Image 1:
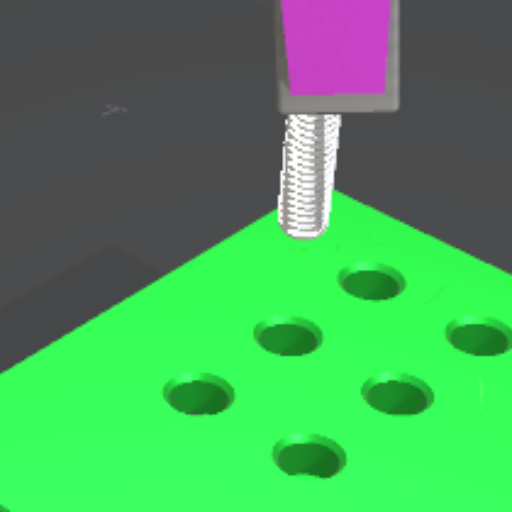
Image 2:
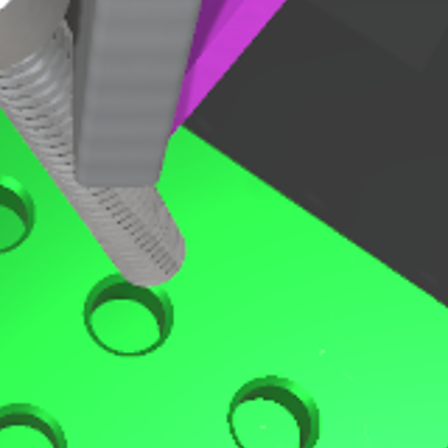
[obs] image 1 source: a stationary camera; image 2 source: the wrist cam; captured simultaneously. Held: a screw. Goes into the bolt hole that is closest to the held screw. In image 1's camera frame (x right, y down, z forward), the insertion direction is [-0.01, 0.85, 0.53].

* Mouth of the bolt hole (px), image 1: (288,335)
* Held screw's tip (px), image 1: (302,221)
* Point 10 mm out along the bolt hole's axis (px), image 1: (293,266)
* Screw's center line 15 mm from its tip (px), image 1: (311,140)
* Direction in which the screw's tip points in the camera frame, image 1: [0.03, 0.62, 0.78]
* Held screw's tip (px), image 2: (151,254)
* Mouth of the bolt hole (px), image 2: (128,314)
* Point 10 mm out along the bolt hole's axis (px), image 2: (140,274)
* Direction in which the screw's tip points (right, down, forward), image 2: [0.34, 0.30, 0.89]
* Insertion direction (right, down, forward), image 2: [0.01, 0.32, 0.95]
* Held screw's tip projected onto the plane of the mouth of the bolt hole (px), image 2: (130,320)
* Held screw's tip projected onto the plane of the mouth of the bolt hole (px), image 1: (293,335)

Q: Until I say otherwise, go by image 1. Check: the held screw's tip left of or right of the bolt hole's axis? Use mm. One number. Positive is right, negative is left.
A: 1

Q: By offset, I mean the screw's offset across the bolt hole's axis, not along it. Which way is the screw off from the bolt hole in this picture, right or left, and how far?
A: Right, 1 mm

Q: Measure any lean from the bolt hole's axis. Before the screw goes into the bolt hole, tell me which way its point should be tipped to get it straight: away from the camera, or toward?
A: Toward

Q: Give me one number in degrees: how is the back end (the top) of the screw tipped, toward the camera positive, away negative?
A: +20°

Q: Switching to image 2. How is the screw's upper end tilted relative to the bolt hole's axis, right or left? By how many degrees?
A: Left, 19 degrees

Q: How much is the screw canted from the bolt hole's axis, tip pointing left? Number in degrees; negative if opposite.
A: -19
